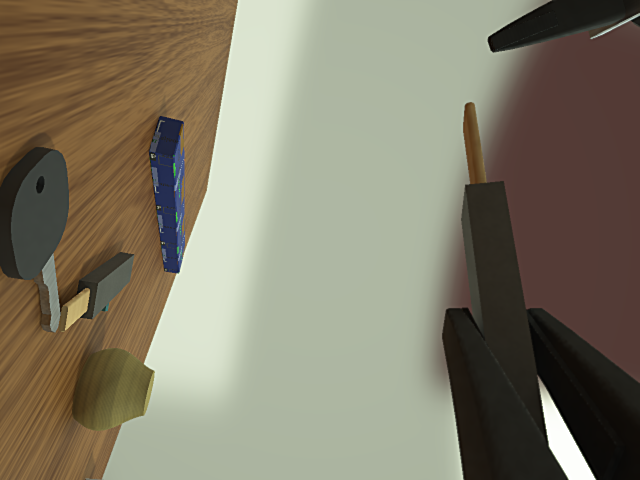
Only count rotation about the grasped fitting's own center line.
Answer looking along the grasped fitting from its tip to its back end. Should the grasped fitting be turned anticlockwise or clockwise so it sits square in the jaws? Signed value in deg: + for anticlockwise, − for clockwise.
13
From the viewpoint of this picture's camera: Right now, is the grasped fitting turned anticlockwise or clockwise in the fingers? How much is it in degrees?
Anticlockwise, 13 degrees
